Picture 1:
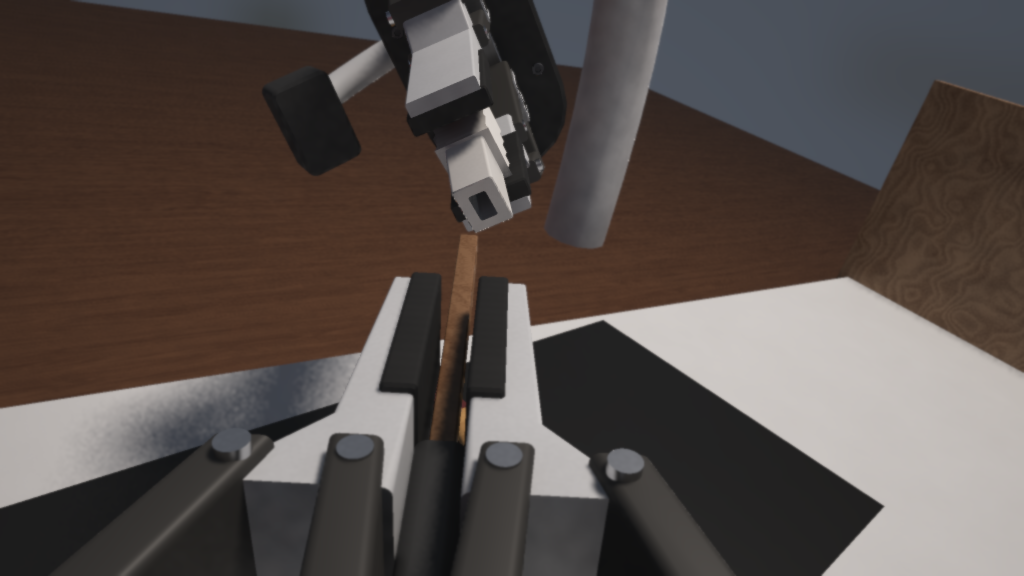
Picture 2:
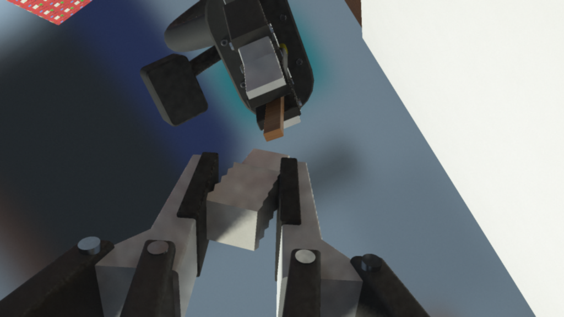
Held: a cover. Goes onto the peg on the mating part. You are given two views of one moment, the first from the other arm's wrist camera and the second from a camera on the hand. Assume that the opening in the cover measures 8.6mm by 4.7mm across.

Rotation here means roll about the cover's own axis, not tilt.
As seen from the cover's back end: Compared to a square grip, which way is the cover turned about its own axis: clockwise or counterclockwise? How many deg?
1.4 degrees clockwise
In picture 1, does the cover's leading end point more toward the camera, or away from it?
Toward
